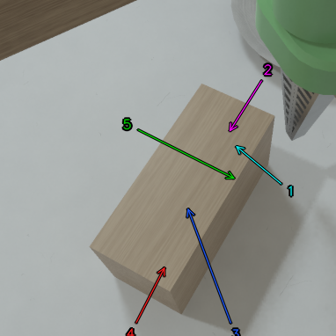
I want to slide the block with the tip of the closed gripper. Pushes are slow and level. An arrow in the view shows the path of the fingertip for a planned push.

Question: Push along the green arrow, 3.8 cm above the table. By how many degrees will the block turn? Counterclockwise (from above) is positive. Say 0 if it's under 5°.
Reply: -42
